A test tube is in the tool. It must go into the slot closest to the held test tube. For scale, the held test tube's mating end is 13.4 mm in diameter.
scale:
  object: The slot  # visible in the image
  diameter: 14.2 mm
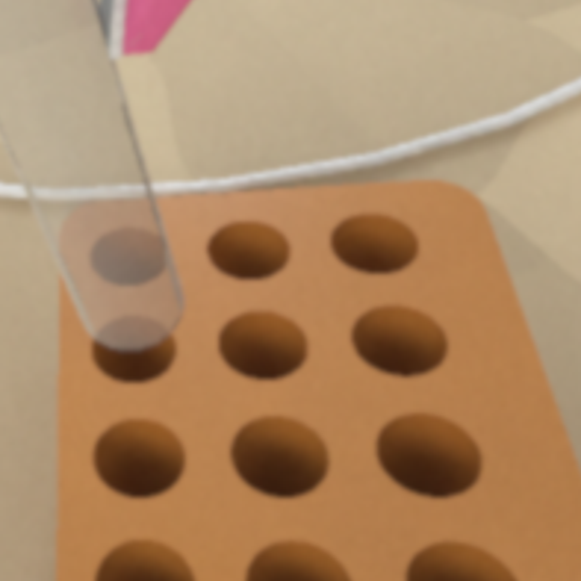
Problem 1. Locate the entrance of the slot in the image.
(138, 457)

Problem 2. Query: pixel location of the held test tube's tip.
(132, 307)

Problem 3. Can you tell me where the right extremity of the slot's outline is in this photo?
(185, 454)

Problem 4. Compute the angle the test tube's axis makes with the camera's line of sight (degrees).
31 degrees

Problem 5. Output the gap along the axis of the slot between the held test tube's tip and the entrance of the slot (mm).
40.9 mm

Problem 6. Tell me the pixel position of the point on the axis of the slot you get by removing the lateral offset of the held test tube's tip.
(118, 289)

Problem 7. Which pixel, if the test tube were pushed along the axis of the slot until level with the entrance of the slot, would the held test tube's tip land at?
(151, 474)

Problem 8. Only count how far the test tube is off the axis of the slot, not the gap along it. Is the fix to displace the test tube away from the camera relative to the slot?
Yes

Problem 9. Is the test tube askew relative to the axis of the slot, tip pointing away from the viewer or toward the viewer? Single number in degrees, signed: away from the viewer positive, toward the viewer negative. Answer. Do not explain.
9

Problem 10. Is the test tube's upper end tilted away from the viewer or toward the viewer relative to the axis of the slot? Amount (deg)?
Toward, 9 degrees

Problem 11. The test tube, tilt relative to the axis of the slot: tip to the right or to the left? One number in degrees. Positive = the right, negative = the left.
7

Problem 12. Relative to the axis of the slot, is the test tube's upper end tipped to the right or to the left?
Left
